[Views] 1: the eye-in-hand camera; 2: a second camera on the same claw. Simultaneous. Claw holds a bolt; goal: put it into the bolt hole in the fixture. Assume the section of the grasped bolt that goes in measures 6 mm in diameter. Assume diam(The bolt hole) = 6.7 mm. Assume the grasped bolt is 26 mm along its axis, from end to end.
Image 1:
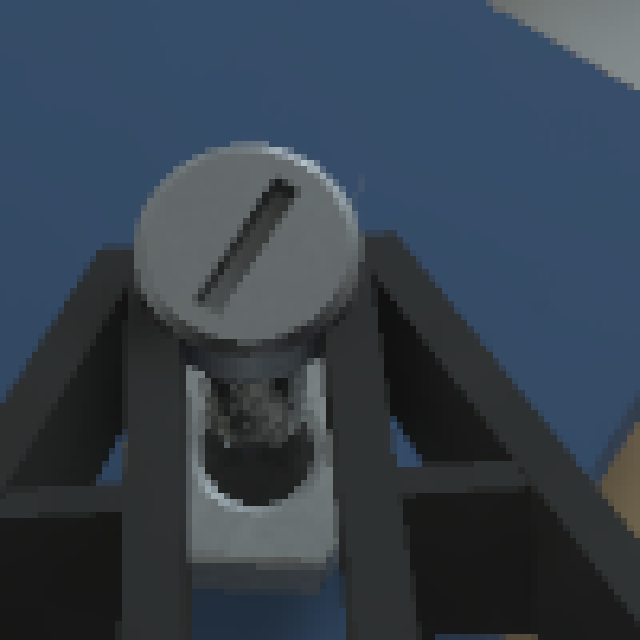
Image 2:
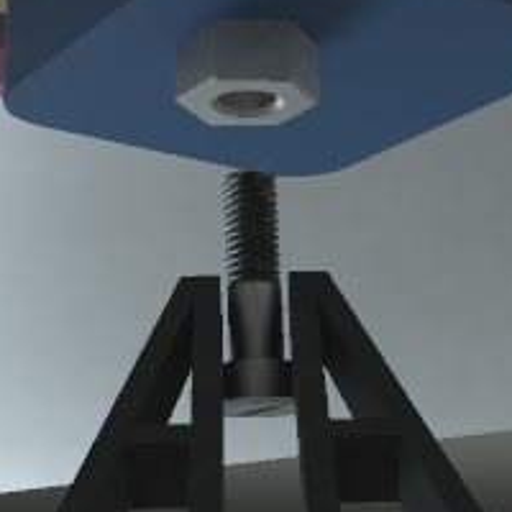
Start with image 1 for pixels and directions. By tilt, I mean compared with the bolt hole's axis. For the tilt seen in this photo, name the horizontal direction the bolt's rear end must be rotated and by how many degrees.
Right, 2°

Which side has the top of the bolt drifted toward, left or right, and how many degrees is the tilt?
Left, 2°
